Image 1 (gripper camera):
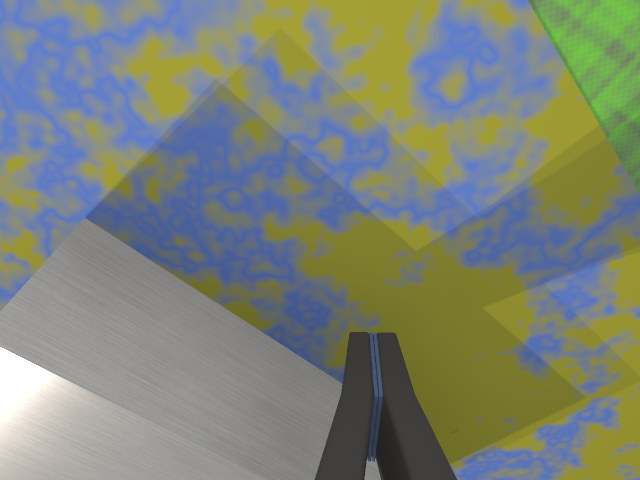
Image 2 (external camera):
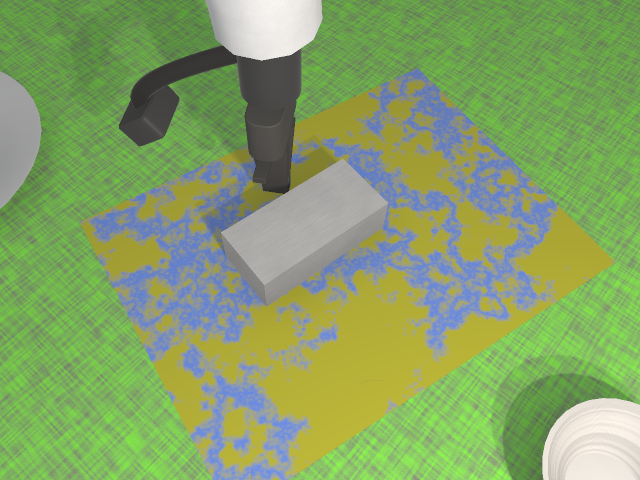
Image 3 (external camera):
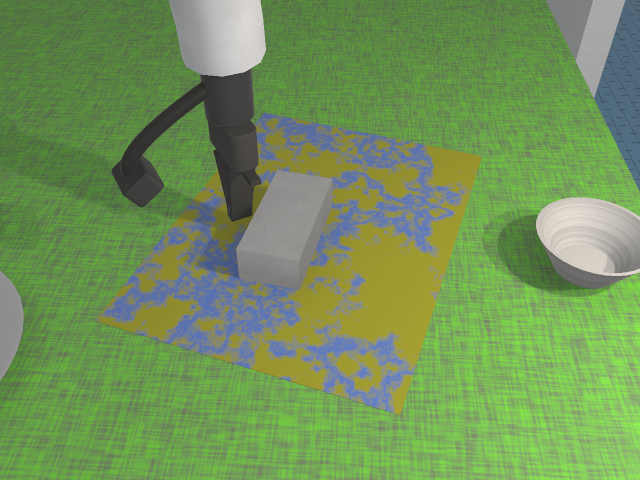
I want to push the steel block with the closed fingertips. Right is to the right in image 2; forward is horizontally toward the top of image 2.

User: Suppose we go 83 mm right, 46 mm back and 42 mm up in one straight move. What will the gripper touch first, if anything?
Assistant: The steel block
